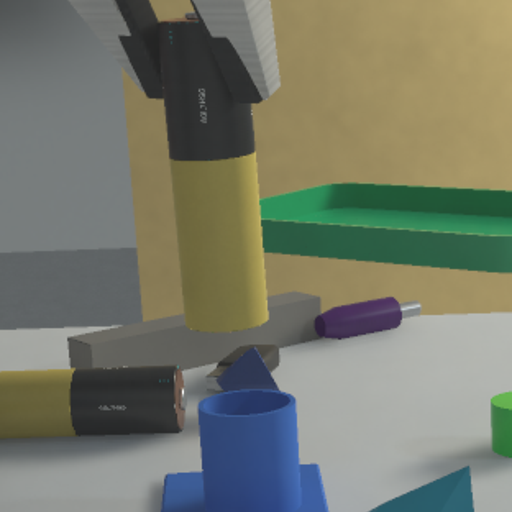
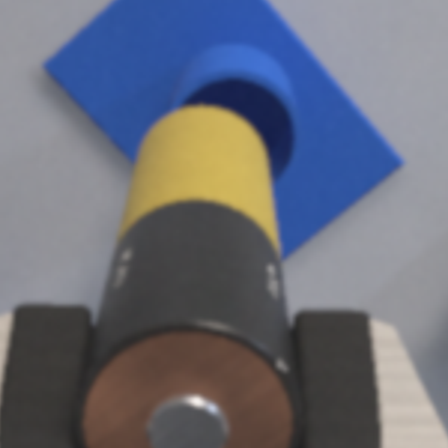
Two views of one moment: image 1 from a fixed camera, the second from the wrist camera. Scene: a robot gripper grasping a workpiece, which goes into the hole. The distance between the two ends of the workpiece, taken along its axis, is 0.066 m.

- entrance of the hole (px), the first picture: [246, 402]
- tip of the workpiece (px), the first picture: [227, 322]
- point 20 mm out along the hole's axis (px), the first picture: [241, 314]
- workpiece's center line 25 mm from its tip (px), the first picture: [217, 210]
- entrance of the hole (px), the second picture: [233, 139]
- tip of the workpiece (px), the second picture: [201, 169]
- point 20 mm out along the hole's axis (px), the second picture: [233, 175]
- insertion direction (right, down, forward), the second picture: [-0.01, -0.32, 0.95]
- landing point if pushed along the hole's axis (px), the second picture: [204, 138]
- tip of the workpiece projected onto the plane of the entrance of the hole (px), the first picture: [232, 399]
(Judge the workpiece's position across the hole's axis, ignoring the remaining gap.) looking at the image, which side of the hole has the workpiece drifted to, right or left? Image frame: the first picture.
left
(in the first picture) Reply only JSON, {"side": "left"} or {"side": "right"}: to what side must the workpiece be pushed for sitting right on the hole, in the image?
{"side": "right"}
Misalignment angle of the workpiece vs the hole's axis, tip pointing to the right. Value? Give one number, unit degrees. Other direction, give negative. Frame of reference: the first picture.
1
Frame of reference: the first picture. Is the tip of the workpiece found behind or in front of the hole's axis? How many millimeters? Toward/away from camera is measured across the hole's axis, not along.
3 mm behind
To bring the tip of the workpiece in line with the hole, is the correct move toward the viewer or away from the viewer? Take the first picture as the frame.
toward
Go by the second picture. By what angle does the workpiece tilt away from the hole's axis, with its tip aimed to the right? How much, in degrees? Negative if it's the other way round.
0
